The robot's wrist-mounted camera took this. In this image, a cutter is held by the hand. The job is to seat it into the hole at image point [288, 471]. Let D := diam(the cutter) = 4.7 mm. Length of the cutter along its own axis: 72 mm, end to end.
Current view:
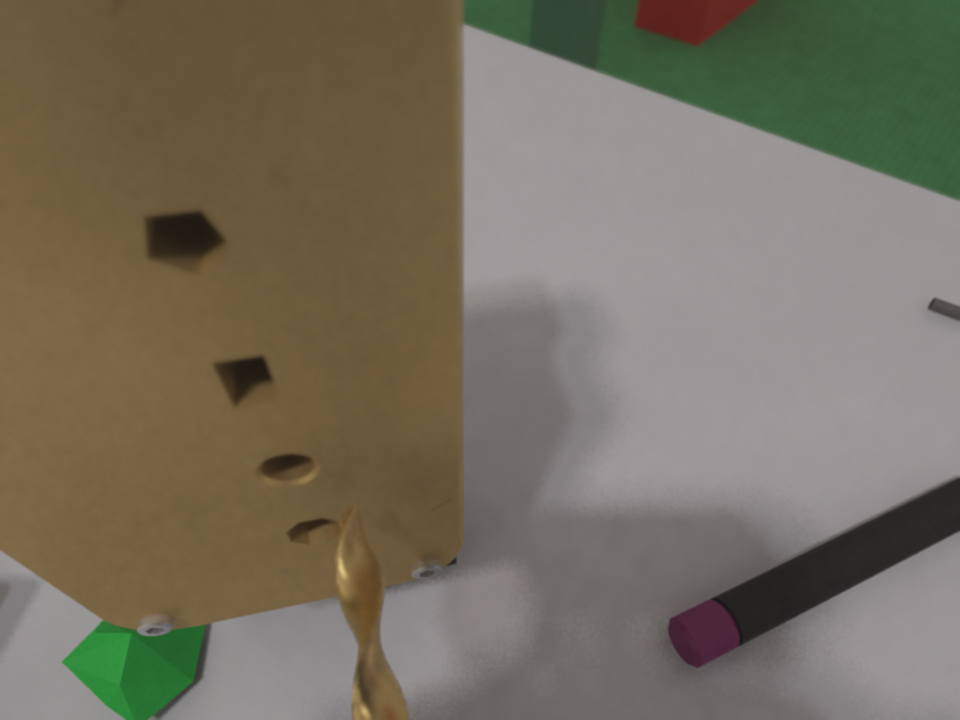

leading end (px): (350, 518)
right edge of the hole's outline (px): (315, 468)
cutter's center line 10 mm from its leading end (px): (365, 615)
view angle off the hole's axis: 59°
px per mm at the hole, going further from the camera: 5.4
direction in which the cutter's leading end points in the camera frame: [-0.27, -0.75, 0.61]
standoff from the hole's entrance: 2.9 mm
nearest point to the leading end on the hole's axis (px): (288, 497)
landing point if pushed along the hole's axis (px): (347, 493)
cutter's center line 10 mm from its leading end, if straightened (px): (359, 616)
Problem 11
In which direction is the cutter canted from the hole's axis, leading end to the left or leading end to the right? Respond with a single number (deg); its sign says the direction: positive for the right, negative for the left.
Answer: -3
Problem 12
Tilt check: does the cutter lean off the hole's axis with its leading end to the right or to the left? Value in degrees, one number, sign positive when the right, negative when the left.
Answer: -3
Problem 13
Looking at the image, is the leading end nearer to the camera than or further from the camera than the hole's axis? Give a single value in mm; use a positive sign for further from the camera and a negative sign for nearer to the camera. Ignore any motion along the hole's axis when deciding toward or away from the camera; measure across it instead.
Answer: 5.8
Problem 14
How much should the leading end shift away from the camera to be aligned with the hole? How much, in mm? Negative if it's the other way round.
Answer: -5.8
